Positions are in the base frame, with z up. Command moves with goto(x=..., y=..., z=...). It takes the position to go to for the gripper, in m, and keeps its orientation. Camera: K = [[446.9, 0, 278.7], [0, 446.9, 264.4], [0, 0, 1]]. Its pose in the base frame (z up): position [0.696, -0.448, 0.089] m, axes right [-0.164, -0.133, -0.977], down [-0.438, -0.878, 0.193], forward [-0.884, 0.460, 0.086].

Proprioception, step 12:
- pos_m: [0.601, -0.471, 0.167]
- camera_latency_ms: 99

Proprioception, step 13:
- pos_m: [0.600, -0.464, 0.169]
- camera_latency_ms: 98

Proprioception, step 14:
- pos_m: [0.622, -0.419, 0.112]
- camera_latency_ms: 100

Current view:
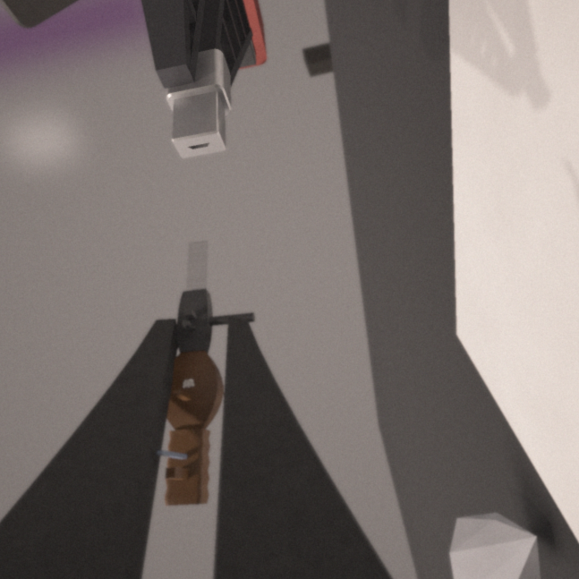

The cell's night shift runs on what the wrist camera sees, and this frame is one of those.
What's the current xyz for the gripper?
[0.622, -0.419, 0.112]

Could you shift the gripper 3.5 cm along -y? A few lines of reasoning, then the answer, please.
Now at [0.622, -0.419, 0.112]
Move by [0.000, -0.035, 0.000]
x: 0.622 + 0.000 = 0.622
y: -0.419 - 0.035 = -0.454
z: 0.112 + 0.000 = 0.112
Answer: goto(x=0.622, y=-0.454, z=0.112)

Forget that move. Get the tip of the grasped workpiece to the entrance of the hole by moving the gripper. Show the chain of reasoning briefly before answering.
Now at [0.622, -0.419, 0.112]
Move by [0.003, 0.022, -0.002]
x: 0.622 + 0.003 = 0.625
y: -0.419 + 0.022 = -0.397
z: 0.112 - 0.002 = 0.110
Answer: goto(x=0.625, y=-0.397, z=0.110)

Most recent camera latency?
100 ms
